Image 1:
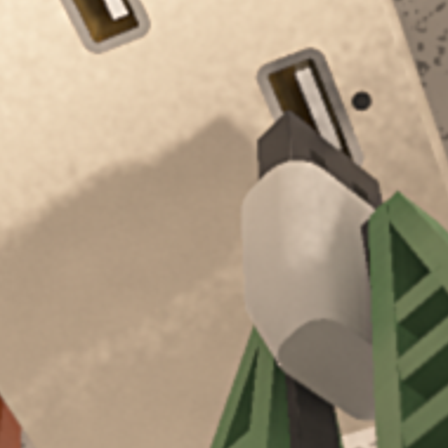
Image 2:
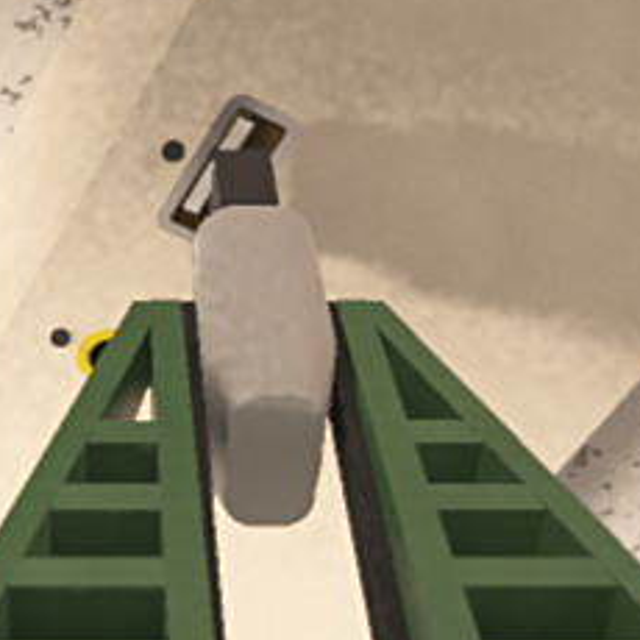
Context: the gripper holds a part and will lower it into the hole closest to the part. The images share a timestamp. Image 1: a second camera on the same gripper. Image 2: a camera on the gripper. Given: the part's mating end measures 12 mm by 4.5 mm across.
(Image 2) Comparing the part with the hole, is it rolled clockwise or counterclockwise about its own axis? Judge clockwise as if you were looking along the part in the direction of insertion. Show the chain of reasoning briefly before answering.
Across its tip, its midline runs from (209, 213) to (265, 213)
Matched to the hole, that would run from (213, 202) to (261, 224)
So it's rolled about 27° counterclockwise
=> Counterclockwise
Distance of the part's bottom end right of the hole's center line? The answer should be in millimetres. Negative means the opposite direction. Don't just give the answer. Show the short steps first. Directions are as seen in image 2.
Tip at (237, 213), hole at (227, 175)
Gap along the axis ≈ 7.4 mm
Pushed straight in, it lands at (231, 169)
Its miss has a component of 4.9 px right
Scale that way ≈ 11.84 px/mm
Offset = 4.9 / 11.84 = 0.4 mm
=> 0.4
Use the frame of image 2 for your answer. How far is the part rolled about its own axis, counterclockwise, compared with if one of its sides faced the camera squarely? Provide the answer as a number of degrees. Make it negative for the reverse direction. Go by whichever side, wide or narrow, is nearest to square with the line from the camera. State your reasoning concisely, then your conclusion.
Across its tip, its midline runs from (209, 213) to (265, 213)
Square to the camera, that would run from (210, 217) to (265, 209)
So it's rolled about 10° clockwise
=> -10
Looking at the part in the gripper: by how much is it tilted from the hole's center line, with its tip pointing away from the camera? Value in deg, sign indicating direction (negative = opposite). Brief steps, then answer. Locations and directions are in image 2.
If it were straight, the part would be seen about 31° from end-on
It's seen about 31° from end-on
Its rear end leans 31 - 31 = 0°
=> 0
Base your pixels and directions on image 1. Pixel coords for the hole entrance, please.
(311, 118)
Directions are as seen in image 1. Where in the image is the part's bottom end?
(318, 161)
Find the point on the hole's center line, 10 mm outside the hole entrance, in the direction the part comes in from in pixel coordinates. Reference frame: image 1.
(317, 169)
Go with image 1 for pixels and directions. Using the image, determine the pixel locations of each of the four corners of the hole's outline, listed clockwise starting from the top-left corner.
(265, 74), (313, 56), (354, 161), (309, 177)
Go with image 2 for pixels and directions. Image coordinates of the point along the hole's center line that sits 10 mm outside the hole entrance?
(235, 236)
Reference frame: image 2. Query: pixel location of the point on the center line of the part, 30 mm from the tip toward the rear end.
(270, 446)
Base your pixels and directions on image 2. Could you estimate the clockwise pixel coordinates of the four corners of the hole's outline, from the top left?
(239, 104), (289, 128), (215, 242), (167, 220)
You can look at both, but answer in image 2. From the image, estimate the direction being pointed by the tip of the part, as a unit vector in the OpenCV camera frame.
[0.00, -0.60, 0.80]
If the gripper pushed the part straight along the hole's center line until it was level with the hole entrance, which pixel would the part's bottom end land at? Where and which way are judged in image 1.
(313, 124)
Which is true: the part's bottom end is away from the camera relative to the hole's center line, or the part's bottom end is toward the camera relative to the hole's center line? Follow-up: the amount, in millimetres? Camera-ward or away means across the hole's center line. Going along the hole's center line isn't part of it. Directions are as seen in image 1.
Away, 0.7 mm
